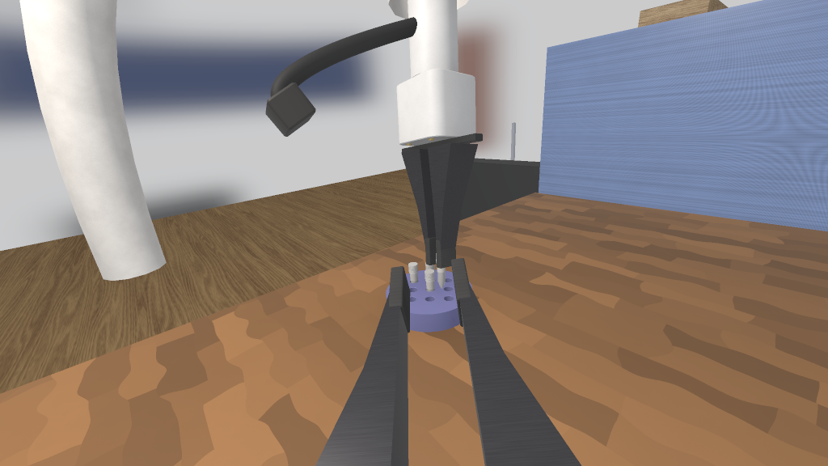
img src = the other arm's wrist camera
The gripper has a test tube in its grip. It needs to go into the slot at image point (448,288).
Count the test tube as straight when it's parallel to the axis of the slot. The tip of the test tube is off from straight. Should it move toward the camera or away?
away

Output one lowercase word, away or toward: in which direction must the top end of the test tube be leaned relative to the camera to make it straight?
toward

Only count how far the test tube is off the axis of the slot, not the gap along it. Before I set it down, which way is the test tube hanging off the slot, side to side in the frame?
Left
